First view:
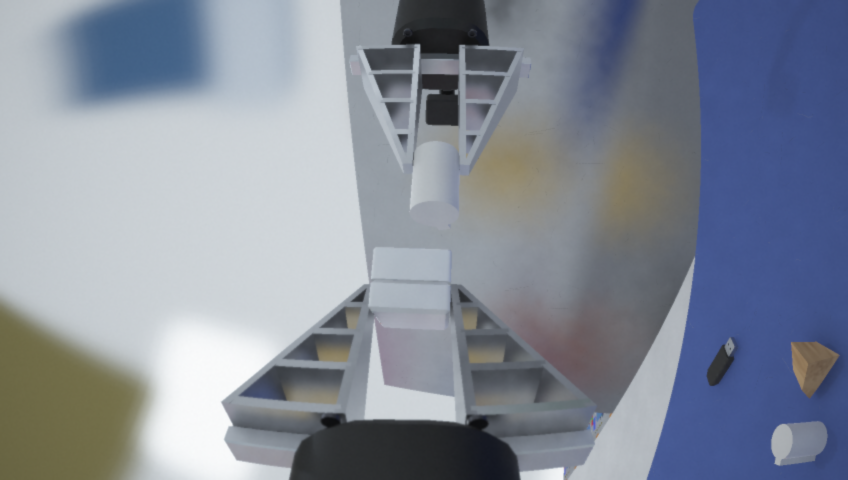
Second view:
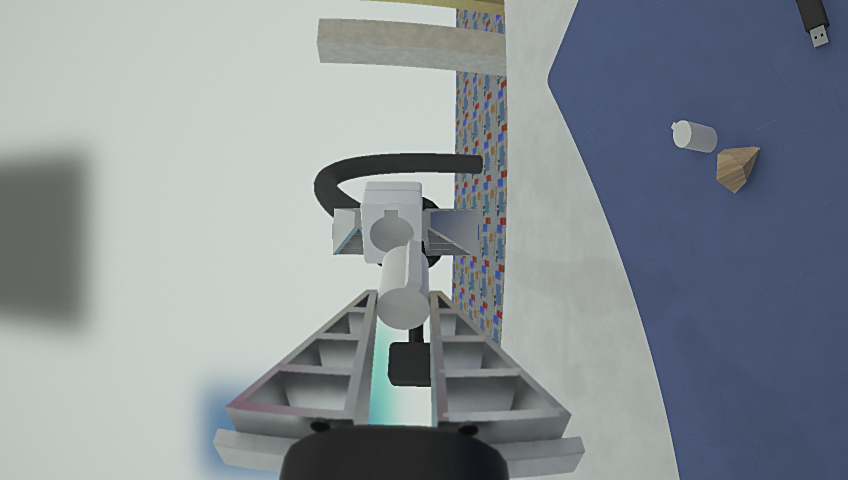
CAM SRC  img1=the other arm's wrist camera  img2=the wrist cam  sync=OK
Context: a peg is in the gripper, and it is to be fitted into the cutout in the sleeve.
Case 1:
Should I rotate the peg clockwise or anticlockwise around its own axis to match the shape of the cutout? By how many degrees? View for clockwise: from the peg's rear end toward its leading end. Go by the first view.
19 degrees anticlockwise
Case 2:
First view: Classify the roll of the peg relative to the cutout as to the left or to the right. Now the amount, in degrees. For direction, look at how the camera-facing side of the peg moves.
19 degrees left
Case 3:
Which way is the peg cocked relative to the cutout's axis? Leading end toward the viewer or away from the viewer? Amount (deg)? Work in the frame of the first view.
6 degrees toward
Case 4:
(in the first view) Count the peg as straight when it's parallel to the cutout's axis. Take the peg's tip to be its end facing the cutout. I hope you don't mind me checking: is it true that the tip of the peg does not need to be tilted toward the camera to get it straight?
Yes
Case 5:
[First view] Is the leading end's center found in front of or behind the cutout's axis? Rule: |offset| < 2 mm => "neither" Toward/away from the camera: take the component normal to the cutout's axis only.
in front
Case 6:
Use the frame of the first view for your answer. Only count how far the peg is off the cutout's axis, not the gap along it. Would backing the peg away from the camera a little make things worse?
No
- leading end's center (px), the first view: (434, 214)
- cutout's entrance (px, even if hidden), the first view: (414, 263)
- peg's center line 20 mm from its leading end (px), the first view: (435, 175)
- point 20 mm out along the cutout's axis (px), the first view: (417, 218)
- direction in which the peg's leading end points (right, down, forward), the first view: [-0.05, 0.89, -0.46]
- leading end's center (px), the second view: (405, 265)
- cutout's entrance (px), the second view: (391, 235)
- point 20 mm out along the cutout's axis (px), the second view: (389, 260)
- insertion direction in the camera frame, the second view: [-0.01, -0.57, 0.82]
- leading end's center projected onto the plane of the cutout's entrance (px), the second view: (406, 239)
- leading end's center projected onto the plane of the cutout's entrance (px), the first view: (432, 262)
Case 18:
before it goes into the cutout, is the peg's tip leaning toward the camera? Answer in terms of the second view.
no
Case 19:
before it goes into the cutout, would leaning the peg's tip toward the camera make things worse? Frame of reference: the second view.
no
